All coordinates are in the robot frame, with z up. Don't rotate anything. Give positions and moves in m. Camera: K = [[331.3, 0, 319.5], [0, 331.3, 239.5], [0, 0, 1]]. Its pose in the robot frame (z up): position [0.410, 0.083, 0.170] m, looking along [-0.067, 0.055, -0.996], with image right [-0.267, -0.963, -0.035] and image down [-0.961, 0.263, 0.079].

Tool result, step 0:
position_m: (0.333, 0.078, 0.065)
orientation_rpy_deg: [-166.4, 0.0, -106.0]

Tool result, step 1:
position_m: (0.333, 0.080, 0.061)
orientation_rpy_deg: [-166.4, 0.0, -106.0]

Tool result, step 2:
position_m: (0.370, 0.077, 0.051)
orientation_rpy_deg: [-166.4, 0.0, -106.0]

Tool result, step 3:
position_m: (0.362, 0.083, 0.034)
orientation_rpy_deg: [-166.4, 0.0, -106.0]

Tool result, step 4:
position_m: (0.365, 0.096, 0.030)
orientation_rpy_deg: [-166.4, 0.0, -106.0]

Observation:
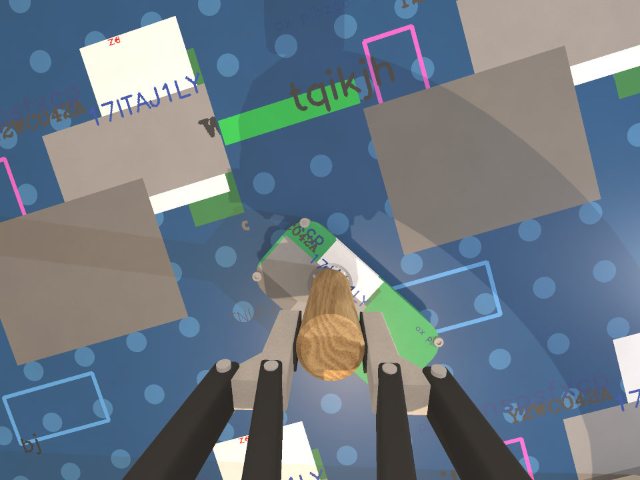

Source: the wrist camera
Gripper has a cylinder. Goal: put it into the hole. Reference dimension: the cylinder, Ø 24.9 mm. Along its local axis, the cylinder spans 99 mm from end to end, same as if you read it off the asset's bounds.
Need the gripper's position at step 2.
(0.370, 0.077, 0.051)

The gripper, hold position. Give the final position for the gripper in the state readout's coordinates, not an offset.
(0.365, 0.096, 0.030)

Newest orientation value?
[-166.4, 0.0, -106.0]

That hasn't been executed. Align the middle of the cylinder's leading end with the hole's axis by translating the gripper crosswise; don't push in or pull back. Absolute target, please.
(0.366, 0.096, 0.030)
